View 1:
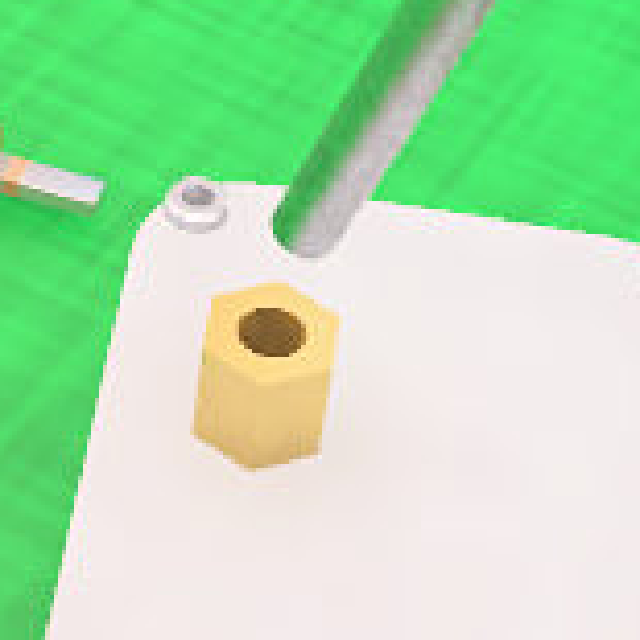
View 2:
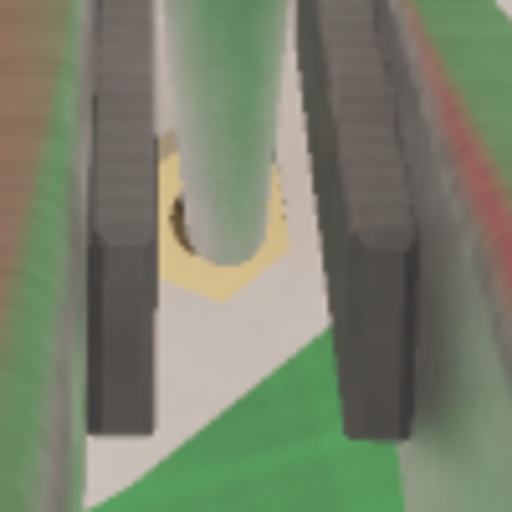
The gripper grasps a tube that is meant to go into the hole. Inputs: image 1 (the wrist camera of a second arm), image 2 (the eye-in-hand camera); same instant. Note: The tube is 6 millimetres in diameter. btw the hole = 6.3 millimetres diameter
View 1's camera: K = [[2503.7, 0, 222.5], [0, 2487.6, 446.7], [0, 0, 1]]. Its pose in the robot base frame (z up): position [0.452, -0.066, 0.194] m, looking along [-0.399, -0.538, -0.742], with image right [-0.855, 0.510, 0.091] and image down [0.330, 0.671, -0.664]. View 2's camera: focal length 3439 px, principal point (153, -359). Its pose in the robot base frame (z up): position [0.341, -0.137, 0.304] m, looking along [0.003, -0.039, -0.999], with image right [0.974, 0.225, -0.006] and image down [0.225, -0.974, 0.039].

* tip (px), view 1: (304, 229)
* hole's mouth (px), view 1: (272, 332)
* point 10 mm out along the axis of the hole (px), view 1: (284, 251)
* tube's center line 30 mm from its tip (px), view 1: (440, 14)
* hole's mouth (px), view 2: (210, 219)
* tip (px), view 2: (226, 226)
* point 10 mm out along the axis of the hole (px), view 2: (211, 246)
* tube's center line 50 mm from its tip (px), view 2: (226, 138)
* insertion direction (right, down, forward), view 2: [0.01, -0.04, 1.00]
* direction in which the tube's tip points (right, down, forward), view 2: [0.02, 0.27, 0.96]
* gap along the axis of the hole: 15.3 mm
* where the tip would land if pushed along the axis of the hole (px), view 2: (223, 185)
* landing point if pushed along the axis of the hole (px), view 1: (284, 354)
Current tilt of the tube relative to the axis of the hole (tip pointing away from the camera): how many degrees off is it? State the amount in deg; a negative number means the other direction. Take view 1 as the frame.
10.8
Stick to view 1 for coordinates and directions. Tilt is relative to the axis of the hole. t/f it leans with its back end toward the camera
true
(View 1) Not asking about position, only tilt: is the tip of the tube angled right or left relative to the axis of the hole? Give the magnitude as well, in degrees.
left, 14.3 degrees
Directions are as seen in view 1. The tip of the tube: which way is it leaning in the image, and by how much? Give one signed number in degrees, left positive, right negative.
14.3°
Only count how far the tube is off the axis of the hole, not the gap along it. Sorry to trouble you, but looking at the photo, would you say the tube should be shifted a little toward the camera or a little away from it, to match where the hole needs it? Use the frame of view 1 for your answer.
away
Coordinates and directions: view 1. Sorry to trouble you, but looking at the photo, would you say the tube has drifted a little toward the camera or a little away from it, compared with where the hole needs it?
toward
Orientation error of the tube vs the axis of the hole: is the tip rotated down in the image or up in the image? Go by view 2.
down
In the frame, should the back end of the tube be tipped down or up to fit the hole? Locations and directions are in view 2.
down
